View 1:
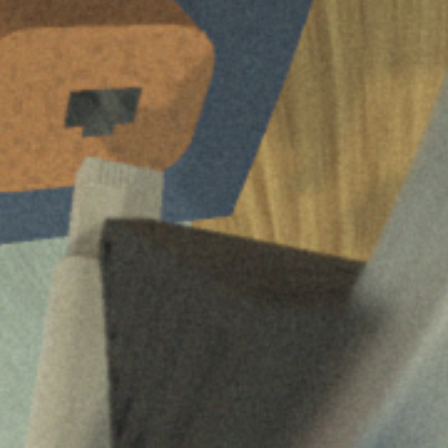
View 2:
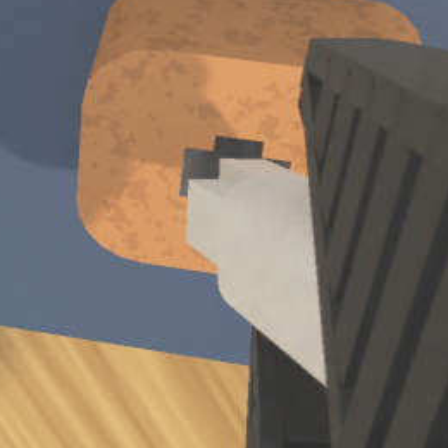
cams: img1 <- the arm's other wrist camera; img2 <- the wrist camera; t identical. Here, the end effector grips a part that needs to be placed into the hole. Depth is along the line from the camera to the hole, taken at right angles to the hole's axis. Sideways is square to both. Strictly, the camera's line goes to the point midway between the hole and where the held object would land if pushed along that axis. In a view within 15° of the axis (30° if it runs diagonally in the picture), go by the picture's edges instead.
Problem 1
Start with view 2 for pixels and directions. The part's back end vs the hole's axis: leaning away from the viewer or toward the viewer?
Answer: toward
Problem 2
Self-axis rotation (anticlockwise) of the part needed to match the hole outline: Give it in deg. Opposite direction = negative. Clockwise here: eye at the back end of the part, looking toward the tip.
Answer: 1
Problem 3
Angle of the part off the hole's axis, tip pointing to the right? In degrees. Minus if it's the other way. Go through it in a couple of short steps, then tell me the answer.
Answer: Tip at (239, 210)
10 mm back along its center line: (274, 231)
If it were straight, that would be at (234, 273)
The difference has a component of 36.3 px to the right
At about 10.44 px/mm, that's 36.3 / 10.44 = 3.5 mm
Its back end leans asin(3.5 / 10) = 20° that way, so its tip points to the left
=> -20
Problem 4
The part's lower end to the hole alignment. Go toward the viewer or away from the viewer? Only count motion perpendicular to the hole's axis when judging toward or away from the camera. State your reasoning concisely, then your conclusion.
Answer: View 2: tip at (239, 210), hole at (233, 179)
View 1: tip at (119, 171), hole at (103, 107)
Let g be the gap along the axis, d the offset away from view 2's camera, and s the offset to the right in view 2
s ≈ 0.8 mm
In view 2 it looks 3.2 mm out along the axis: 0.6 g + 0.8 d = 3.2
In view 1 it looks 9.2 mm out along the axis: 0.68 g - 0.63 d - 0.38 s = 9.2
Solving: g = 10.4 mm, d = -3.8 mm
=> away
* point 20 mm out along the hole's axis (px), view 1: (153, 195)
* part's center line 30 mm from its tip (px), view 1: (95, 375)
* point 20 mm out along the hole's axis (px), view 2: (224, 298)
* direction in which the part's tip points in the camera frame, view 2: [-0.18, -0.06, 0.98]
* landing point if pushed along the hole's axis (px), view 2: (243, 152)
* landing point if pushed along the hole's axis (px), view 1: (95, 127)
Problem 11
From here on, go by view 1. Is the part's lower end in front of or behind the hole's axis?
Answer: behind
